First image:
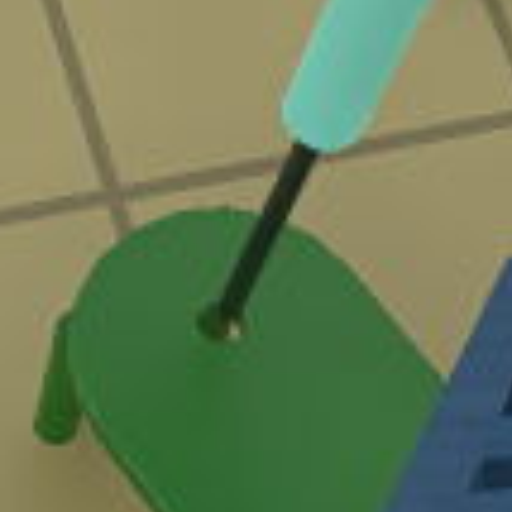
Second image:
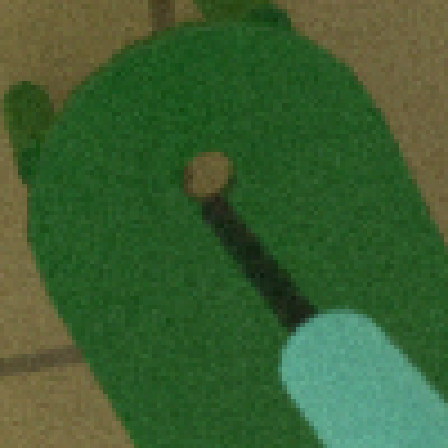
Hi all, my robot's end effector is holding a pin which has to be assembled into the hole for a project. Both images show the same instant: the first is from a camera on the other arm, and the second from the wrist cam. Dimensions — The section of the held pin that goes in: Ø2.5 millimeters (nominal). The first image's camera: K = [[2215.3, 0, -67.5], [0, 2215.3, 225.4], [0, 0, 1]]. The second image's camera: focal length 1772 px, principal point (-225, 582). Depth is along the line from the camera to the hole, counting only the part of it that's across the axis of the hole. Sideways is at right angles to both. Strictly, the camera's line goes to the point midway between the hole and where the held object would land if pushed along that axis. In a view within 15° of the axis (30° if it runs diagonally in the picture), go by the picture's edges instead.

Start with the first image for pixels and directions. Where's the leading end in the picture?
(220, 325)

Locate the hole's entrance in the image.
(221, 319)

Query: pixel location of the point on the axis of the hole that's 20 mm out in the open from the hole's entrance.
(257, 226)

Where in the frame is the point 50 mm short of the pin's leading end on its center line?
(351, 57)

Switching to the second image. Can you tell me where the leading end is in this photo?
(205, 198)

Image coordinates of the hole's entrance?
(209, 179)

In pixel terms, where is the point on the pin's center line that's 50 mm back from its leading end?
(373, 411)

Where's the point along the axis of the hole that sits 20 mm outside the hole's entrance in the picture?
(252, 244)

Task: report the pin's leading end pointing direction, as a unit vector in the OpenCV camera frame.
[0.01, -0.46, 0.89]

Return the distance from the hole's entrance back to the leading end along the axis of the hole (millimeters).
1.4 mm

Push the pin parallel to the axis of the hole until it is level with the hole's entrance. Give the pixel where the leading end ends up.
(203, 193)

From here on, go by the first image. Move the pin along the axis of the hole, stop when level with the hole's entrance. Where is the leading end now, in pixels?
(218, 331)

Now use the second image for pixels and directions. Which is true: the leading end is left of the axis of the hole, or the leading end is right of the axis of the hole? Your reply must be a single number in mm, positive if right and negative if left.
-0.4

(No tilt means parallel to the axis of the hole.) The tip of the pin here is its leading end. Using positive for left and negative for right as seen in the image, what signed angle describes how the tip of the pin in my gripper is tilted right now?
3°

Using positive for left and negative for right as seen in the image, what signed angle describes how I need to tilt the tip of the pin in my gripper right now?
-3°

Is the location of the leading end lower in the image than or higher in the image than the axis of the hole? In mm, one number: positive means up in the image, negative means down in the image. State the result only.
-1.3

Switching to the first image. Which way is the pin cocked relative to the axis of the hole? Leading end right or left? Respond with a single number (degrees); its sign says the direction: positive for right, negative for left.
-2

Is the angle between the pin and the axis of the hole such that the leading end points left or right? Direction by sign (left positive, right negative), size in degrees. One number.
2
